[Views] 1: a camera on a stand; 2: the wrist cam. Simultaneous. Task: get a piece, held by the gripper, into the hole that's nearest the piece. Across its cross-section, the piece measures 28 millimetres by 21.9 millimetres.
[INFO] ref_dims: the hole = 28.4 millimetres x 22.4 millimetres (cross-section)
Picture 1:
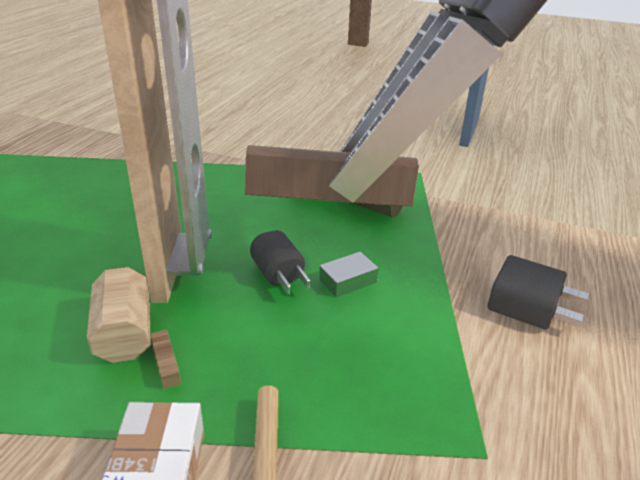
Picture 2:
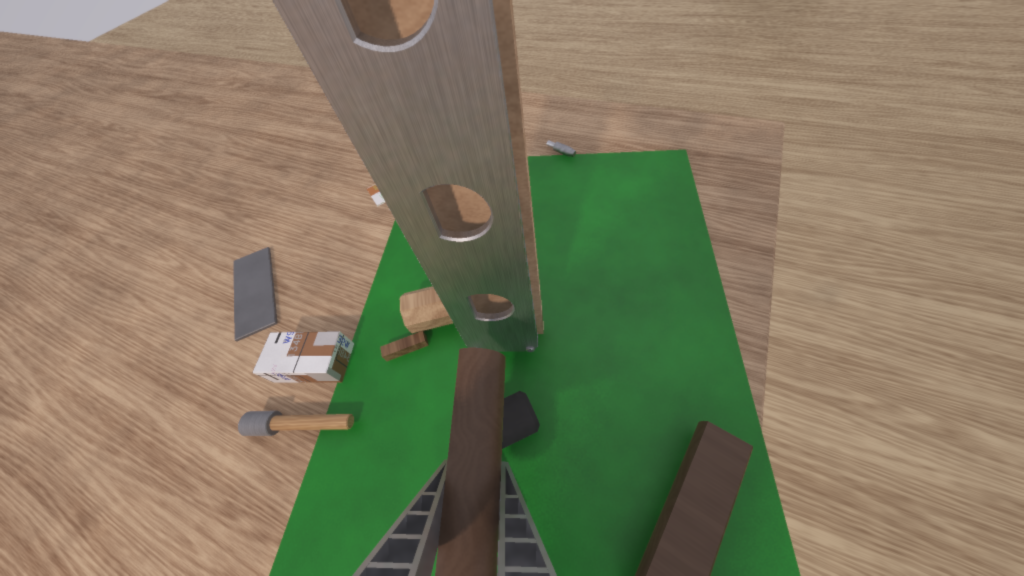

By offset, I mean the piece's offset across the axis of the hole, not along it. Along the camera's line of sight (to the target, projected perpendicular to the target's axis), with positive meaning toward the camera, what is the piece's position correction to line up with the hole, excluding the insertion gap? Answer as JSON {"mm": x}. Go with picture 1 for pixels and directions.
{"mm": -3.1}

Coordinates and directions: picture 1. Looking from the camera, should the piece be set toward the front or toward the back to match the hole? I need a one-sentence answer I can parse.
It should be set toward the back.

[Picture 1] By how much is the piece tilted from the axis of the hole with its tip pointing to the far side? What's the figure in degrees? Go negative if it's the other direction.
-1

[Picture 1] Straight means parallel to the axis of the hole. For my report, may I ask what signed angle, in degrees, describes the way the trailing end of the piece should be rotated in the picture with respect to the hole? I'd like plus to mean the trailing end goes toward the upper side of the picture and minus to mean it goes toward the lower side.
+3°

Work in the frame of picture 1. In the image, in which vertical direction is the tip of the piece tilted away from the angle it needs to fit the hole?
Up

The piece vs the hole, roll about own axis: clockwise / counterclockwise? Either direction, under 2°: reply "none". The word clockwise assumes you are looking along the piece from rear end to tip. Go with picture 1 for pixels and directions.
clockwise

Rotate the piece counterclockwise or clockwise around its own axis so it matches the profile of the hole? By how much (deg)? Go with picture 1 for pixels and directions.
counterclockwise, 9°
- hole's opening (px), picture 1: (195, 170)
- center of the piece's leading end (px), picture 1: (246, 169)
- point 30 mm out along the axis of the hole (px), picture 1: (248, 171)
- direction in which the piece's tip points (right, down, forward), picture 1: [-1.00, -0.07, -0.06]
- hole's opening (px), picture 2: (486, 308)
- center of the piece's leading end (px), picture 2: (477, 357)
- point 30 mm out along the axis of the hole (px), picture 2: (482, 360)
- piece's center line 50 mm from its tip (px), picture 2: (468, 470)
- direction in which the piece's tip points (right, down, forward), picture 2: [0.03, -0.87, 0.49]
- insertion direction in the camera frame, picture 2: [0.03, -0.84, 0.54]
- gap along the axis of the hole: 28.9 mm
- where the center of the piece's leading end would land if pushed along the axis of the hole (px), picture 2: (481, 306)
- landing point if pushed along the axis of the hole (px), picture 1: (194, 169)

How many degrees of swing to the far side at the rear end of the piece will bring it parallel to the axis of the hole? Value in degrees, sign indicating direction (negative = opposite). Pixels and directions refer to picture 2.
-3

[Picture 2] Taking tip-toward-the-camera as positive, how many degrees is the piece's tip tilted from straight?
3 degrees
